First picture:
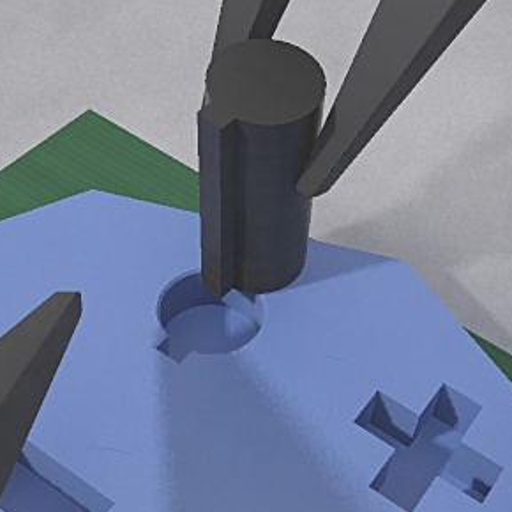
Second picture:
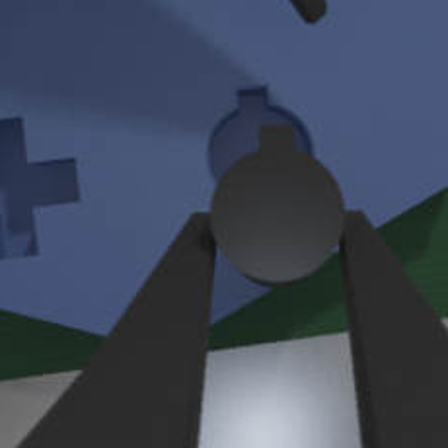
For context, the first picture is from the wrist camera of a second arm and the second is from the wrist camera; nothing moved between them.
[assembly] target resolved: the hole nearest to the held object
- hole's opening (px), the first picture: [212, 309]
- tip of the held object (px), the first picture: [257, 252]
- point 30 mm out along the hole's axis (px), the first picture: [217, 195]
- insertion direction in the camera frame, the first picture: [-0.14, 0.67, 0.73]
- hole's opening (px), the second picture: [260, 155]
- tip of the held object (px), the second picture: [277, 236]
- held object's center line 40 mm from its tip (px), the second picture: [277, 217]
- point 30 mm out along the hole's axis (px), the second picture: [265, 145]
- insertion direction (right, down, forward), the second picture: [-0.06, 0.06, 1.00]
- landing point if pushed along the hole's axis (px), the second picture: [277, 236]
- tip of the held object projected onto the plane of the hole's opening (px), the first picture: [257, 257]
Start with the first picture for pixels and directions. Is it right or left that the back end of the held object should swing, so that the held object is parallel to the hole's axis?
right
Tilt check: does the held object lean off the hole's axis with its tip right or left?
right
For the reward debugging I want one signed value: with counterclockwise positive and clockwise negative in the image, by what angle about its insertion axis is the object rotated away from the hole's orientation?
-7.0°
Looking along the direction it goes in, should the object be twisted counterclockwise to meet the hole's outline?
Yes.
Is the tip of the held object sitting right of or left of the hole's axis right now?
right
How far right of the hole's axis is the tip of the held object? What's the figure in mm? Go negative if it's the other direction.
+8
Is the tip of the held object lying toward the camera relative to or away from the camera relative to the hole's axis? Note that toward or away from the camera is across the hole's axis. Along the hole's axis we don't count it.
away
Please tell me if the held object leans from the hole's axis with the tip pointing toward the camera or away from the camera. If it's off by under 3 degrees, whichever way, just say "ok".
away
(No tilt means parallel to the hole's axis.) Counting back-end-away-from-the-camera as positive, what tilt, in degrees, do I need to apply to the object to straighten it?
5.6 degrees
